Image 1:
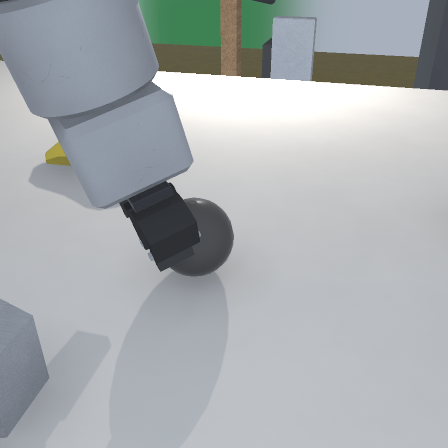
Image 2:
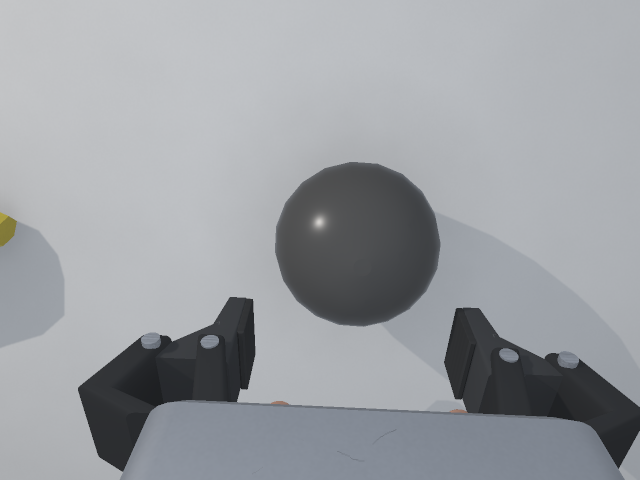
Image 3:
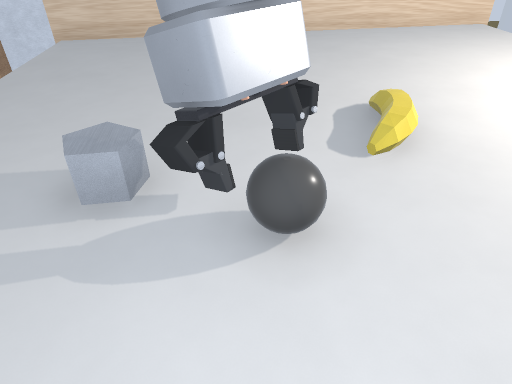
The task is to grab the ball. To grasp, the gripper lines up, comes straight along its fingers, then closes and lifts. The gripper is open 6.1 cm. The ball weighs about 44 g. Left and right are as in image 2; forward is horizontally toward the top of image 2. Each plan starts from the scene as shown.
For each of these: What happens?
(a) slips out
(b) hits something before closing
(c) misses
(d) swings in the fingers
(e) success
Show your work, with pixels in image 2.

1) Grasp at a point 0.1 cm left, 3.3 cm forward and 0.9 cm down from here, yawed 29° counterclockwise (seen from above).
Open fingertips: [263, 262] and [437, 176]
Their height above the table: 2.7 cm
Way in: clear.
The fingers overlap it by 2.7 cm from their tips.
Width at the pads: 5.1 cm
Once gripped, the pads press on it head-on.
Weight: about 44 g
Center of mass: [356, 243]
The pads can hold that.
Answer: e

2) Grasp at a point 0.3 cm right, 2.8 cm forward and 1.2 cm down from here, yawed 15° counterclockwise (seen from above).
Open fingertips: [268, 253] and [452, 215]
Their height above the table: 2.4 cm
Way in: clear.
The fingers overlap it by 2.8 cm from their tips.
Width at the pads: 5.1 cm
Once gripped, the pads press on it head-on.
Weight: about 44 g
Center of mass: [356, 243]
The pads can hold that.
Answer: e
